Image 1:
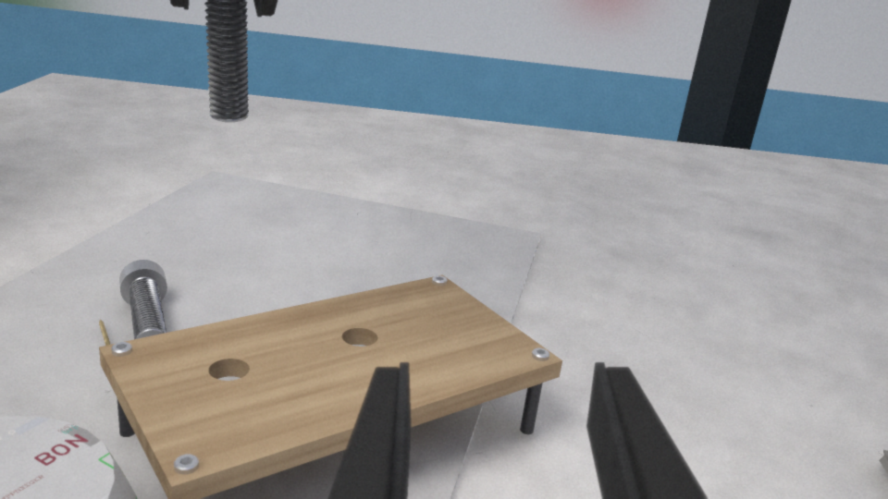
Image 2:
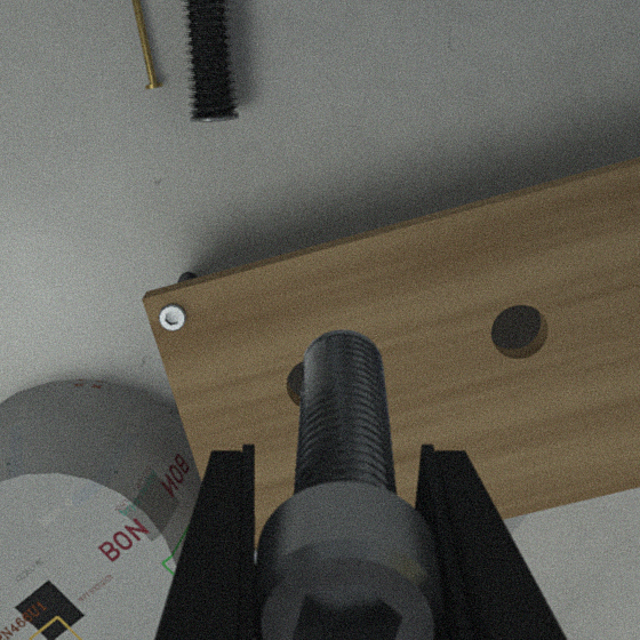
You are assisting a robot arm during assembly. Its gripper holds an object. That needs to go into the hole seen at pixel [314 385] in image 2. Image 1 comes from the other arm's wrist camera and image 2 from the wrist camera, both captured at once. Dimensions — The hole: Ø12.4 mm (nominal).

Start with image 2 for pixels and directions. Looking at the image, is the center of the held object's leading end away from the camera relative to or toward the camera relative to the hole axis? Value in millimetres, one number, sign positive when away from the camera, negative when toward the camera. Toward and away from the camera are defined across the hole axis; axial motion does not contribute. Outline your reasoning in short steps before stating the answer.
Image 2: leading end at (342, 364), hole at (314, 385)
Image 1: leading end at (229, 115), hole at (229, 369)
Let g be the gap along the axis, d the offset away from image 2's camera, and s the offset to the right in image 2
s ≈ 5.3 mm
In image 2 it looks -2.8 mm out along the axis: 0.34 g + 0.94 d - 0.03 s = -2.8
In image 1 it looks 77.2 mm out along the axis: 0.84 g - 0.54 d + 0.09 s = 77.2
Solving: g = 72.6 mm, d = -29.1 mm
So: -29.1
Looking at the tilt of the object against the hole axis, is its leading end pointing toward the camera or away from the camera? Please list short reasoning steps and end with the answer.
Leading end at (342, 364)
50 mm back along its center line: (346, 591)
If it were straight, that would be at (363, 532)
The difference has a component of 59.7 px away from the camera
At about 9.17 px/mm, that's 59.7 / 9.17 = 6.5 mm
Its rear end leans asin(6.5 / 50) = 7° that way, so its leading end points toward the camera
So: Toward
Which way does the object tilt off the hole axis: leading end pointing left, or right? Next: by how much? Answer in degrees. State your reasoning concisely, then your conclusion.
Leading end at (342, 364)
50 mm back along its center line: (346, 591)
If it were straight, that would be at (363, 532)
The difference has a component of 20.9 px left
At about 10.25 px/mm, that's 20.9 / 10.25 = 2.0 mm
Its rear end leans asin(2.0 / 50) = 2° that way, so its leading end points right
So: Right, 2°
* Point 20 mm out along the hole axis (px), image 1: (228, 312)
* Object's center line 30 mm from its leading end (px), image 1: (226, 17)
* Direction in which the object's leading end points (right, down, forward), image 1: [-0.12, 0.85, 0.52]
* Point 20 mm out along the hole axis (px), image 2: (315, 418)
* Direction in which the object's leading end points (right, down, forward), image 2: [0.07, -0.39, 0.92]
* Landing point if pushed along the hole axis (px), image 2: (329, 254)
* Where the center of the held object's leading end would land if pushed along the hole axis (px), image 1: (230, 321)
